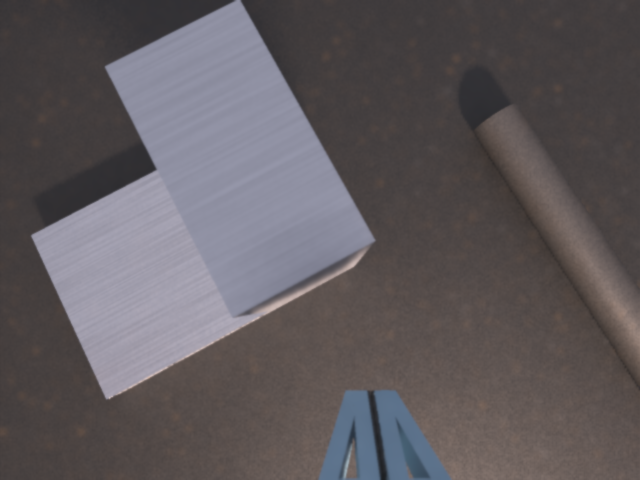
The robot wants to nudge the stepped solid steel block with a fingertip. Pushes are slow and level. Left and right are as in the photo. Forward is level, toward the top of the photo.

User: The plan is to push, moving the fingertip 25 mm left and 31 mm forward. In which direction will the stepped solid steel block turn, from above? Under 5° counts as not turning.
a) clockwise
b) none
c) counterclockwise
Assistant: b

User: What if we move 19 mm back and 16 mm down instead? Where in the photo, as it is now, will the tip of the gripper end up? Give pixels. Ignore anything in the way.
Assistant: (365, 460)
